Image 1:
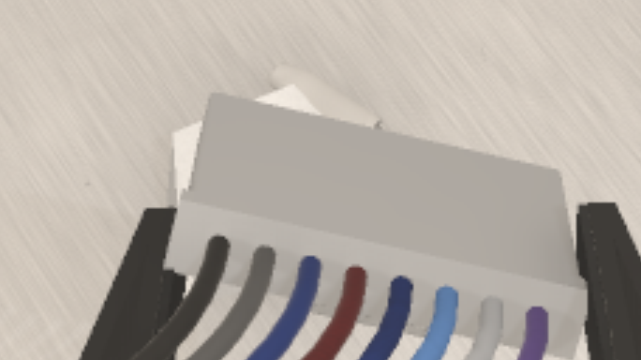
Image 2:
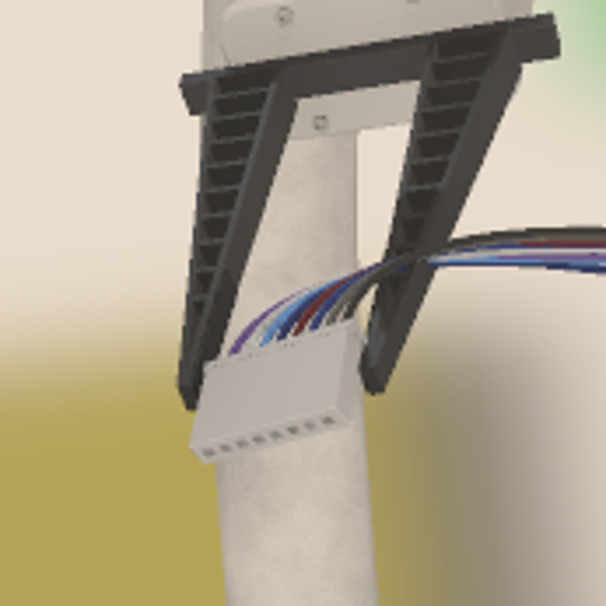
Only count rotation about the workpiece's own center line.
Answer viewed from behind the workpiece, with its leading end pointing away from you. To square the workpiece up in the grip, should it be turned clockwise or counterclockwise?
counterclockwise

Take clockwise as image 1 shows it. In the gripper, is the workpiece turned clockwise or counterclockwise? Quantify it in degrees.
clockwise, 14°

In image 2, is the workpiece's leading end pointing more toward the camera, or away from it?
toward

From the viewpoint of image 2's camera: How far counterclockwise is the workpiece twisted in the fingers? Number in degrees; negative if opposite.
14
